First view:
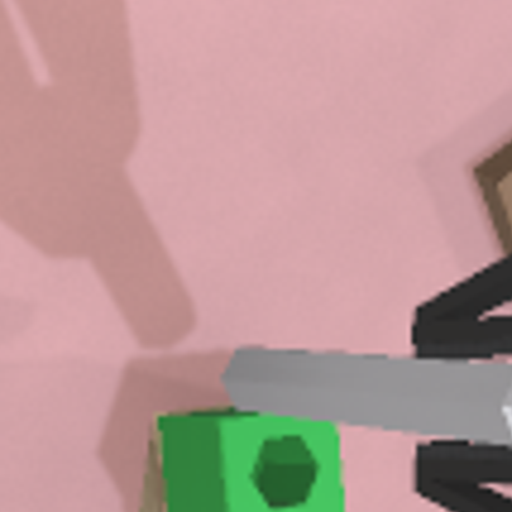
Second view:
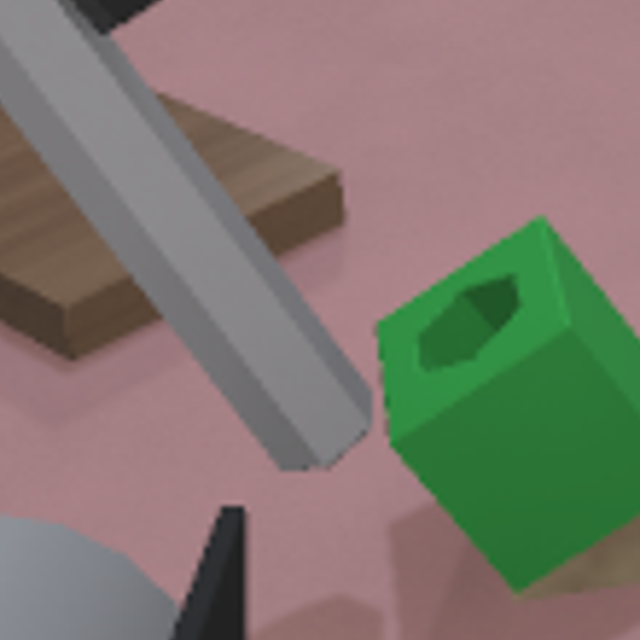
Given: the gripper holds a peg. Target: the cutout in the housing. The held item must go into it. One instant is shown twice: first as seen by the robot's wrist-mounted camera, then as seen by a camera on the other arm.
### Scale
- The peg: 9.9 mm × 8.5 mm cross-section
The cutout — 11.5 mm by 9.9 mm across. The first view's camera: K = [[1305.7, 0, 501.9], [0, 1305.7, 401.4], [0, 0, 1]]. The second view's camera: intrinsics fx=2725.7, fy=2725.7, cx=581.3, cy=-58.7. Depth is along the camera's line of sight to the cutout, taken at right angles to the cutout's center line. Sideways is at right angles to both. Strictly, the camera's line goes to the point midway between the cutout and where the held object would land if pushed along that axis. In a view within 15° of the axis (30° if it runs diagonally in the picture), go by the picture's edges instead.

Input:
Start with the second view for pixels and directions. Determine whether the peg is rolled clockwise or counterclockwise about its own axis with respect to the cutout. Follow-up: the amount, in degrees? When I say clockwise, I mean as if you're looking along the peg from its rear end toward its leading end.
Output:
6° clockwise
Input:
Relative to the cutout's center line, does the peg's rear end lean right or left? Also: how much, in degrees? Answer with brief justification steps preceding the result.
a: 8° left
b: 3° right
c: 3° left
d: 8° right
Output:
Leading end at (331, 437)
30 mm back along its center line: (127, 164)
If it were straight, that would be at (106, 176)
The difference has a component of 23.6 px right
At about 13.04 px/mm, that's 23.6 / 13.04 = 1.8 mm
Its rear end leans asin(1.8 / 30) = 3° that way, so its leading end points left
So: b
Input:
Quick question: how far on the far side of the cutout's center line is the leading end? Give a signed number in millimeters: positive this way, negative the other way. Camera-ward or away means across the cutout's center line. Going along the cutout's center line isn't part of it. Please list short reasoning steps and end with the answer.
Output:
The second view: leading end at (331, 437), cutout at (466, 322)
The first view: leading end at (249, 378), cutout at (286, 471)
Let g be the gap along the axis, d the offset away from the second view's camera, and s the offset to the right in the second view
s ≈ -14.4 mm
In the second view it looks -0.2 mm out along the axis: 0.89 g + 0.45 d + 0.02 s = -0.2
In the first view it looks -6.0 mm out along the axis: 0.52 g + 0.76 d + 0.4 s = -6.0
Solving: g = 0.4 mm, d = -0.6 mm
So: -0.6
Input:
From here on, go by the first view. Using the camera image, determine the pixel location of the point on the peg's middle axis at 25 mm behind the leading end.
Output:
(351, 388)
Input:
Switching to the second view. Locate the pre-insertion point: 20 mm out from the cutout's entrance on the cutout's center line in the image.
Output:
(325, 150)
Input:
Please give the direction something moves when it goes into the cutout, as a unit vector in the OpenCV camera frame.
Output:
[0.55, 0.75, 0.37]
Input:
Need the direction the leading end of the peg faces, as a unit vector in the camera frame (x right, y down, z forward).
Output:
[0.50, 0.78, 0.38]
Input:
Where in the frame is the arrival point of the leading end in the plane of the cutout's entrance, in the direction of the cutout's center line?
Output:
(334, 440)
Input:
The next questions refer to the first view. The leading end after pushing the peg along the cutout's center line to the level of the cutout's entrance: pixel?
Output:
(248, 378)
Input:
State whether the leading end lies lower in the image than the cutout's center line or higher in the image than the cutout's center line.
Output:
higher
